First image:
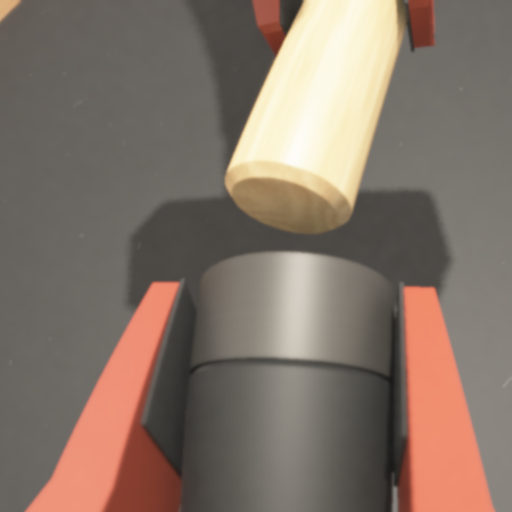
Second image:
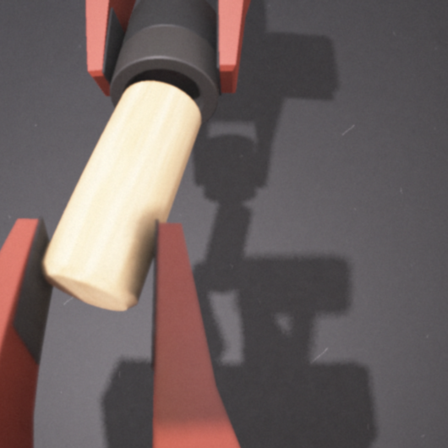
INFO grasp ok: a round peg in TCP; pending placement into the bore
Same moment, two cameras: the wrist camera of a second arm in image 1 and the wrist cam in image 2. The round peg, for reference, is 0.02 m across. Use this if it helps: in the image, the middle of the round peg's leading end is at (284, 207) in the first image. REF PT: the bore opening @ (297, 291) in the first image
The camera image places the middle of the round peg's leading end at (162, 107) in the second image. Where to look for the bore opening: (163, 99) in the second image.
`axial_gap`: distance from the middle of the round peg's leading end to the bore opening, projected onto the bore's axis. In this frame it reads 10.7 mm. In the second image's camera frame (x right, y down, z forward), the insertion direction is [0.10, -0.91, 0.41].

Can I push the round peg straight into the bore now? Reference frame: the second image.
Not yet. Tilt the round peg's back end 11° right, pivoting on its leading end. Shift the round peg 7.6 mm to the far side. Then push it straight in.
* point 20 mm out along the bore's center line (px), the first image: (306, 181)
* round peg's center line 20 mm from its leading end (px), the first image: (319, 106)
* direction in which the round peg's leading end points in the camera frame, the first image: [-0.22, 0.94, -0.27]
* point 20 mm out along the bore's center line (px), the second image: (154, 155)
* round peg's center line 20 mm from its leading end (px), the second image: (135, 171)
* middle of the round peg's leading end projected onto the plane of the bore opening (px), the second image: (167, 79)
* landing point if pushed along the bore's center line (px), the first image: (277, 272)

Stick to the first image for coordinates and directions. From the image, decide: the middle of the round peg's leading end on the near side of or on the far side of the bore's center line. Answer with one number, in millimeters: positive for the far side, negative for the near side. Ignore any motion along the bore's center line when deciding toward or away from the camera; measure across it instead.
-7.0
